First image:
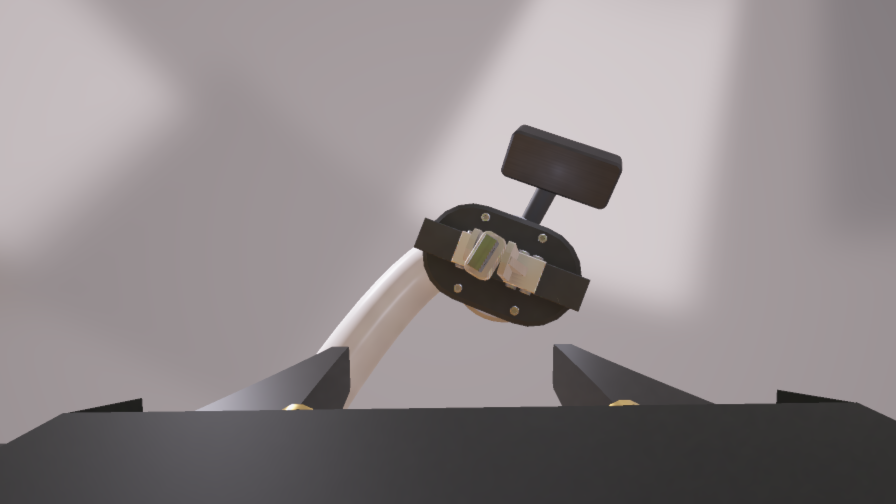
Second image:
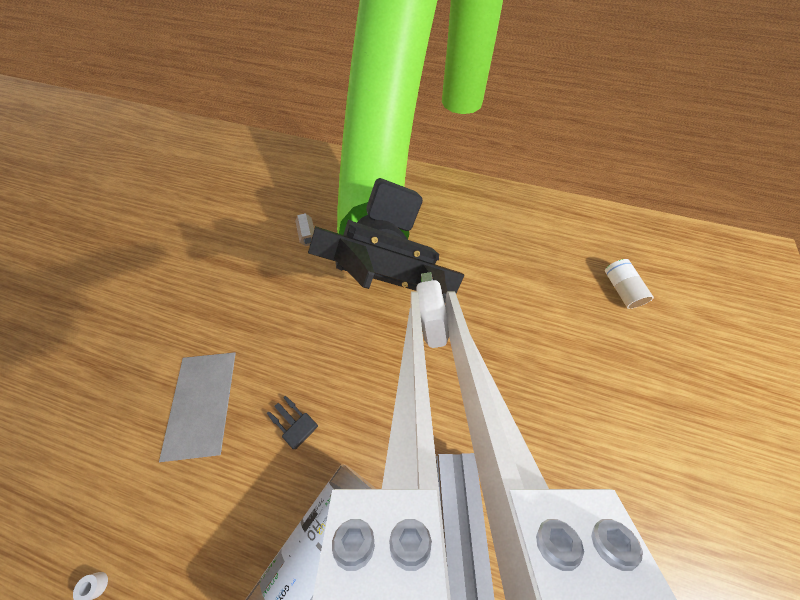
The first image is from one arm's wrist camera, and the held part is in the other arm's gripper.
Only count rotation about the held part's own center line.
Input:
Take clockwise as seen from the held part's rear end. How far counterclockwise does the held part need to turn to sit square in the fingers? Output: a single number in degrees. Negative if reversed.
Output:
-11
